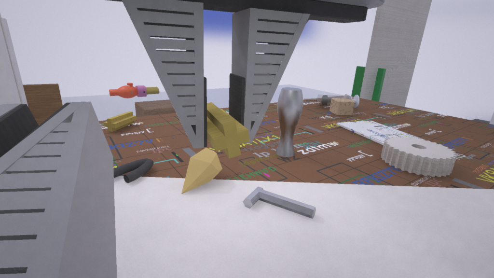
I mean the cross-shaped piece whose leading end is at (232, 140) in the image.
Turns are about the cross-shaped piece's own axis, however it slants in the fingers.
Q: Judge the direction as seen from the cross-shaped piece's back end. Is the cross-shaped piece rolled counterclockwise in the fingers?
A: no
